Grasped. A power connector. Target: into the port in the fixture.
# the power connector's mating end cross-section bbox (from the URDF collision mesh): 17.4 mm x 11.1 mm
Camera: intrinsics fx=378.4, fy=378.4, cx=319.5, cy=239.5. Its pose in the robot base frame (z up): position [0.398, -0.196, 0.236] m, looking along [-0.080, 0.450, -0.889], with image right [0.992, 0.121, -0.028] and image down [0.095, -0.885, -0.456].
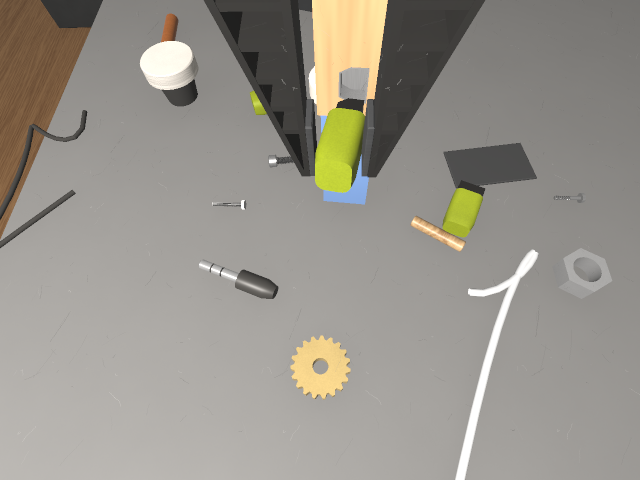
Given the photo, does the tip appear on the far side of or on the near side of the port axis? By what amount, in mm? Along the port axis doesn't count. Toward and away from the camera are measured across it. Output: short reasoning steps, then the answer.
Tip at (349, 115), port at (353, 85)
Gap along the axis ≈ 15.2 mm
Pushed straight in, it lands at (352, 90)
Its miss has a component of 4.8 px to the far side
Scale that way ≈ 1.81 px/mm
Offset = 4.8 / 1.81 = 2.7 mm
Answer: far side, 2.7 mm

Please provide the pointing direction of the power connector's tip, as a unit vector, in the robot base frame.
[0.10, 0.99, -0.11]

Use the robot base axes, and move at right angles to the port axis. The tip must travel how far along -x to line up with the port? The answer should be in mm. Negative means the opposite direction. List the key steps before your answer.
Move right ≈ -0.1 mm, along [1.00, 0.00, -0.04]
Move to the far side ≈ -2.7 mm, along [-0.04, 0.00, -1.00]
x: -0.1 × 1.0 + -2.7 × -0.04 = 0.0 mm
Answer: 0.0

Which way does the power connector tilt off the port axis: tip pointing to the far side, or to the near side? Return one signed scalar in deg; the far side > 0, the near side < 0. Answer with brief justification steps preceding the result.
If it were straight, the power connector would be seen about 45° from end-on
It's seen about 39° from end-on
Its back end leans 45 - 39 = 6° to the near side, so its tip points to the far side
Answer: 6

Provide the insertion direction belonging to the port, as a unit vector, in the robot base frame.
[0.00, 1.00, 0.00]

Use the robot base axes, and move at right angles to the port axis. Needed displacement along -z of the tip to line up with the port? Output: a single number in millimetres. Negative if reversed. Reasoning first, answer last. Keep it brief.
Move right ≈ -0.1 mm, along [1.00, 0.00, -0.04]
Move to the far side ≈ -2.7 mm, along [-0.04, 0.00, -1.00]
z: -0.1 × -0.04 + -2.7 × -1.0 = 2.7 mm
Answer: -2.7
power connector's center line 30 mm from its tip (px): (336, 164)
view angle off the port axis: 41 degrees
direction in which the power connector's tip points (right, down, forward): [0.22, -0.81, 0.54]
